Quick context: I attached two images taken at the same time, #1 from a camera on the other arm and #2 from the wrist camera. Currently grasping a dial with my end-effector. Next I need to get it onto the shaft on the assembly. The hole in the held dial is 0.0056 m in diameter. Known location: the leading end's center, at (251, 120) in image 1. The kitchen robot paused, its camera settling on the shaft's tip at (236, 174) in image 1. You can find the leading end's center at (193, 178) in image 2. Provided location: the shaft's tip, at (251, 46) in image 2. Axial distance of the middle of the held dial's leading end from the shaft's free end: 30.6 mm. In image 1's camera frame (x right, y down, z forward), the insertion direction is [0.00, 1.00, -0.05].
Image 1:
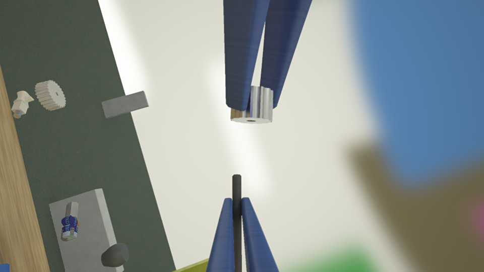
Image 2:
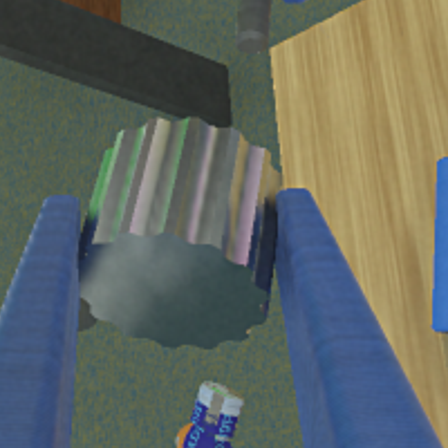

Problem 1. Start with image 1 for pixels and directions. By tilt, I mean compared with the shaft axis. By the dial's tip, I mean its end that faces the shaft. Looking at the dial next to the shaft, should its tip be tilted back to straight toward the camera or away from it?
Its tip should be tilted back away from the camera.
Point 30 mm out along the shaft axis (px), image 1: (236, 122)
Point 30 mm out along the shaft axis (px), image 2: (235, 206)
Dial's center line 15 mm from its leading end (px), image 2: (172, 276)
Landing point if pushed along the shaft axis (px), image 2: (215, 15)
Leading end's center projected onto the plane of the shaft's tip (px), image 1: (251, 174)
